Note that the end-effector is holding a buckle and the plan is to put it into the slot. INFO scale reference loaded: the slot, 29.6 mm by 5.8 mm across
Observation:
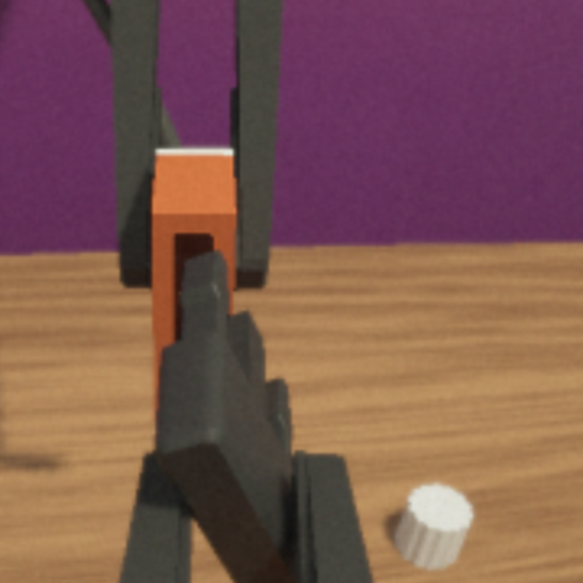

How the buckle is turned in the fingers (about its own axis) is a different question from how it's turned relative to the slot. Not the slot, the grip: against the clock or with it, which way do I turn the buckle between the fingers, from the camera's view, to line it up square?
with
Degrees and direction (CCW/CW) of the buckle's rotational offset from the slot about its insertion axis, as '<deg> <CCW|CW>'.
23 CCW
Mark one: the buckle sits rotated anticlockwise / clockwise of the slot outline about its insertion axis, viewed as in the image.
anticlockwise
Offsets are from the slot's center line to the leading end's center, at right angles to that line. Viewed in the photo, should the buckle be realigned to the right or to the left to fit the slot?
Left
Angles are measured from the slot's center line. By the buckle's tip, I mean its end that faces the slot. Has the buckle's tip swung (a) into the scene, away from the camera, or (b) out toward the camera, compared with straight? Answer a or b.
b
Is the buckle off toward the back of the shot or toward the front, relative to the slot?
Toward the front
